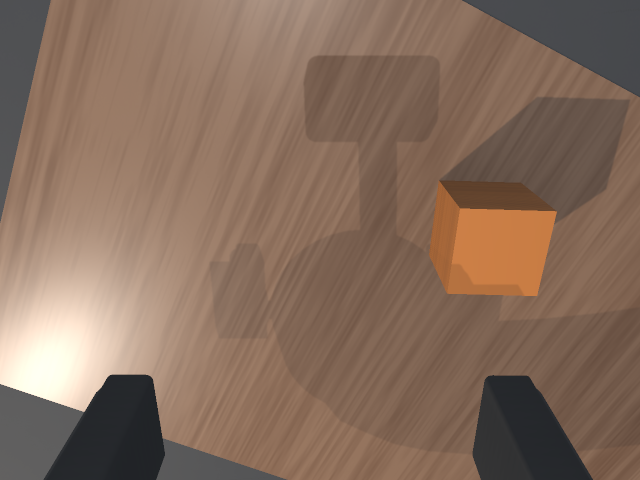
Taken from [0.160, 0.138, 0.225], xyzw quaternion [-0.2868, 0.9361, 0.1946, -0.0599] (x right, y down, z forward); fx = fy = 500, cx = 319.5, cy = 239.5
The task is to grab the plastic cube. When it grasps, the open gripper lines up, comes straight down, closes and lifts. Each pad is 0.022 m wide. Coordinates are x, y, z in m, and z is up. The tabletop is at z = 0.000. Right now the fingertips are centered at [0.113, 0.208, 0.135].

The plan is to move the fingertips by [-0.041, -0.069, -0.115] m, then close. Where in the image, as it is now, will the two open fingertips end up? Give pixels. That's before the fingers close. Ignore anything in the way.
[403, 153] and [581, 154]

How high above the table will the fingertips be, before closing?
0.020 m

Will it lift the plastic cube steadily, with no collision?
No

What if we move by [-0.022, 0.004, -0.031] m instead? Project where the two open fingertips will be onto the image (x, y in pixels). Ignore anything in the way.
[248, 381] and [493, 382]

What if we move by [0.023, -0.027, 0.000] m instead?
[119, 283] and [481, 284]

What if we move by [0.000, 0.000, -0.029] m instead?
[189, 342] and [447, 343]

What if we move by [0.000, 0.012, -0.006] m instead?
[146, 428] and [439, 429]

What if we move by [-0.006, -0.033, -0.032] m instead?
[269, 262] and [541, 263]

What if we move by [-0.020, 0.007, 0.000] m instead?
[220, 469] and [521, 469]

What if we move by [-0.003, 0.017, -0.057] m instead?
[193, 334] and [404, 334]
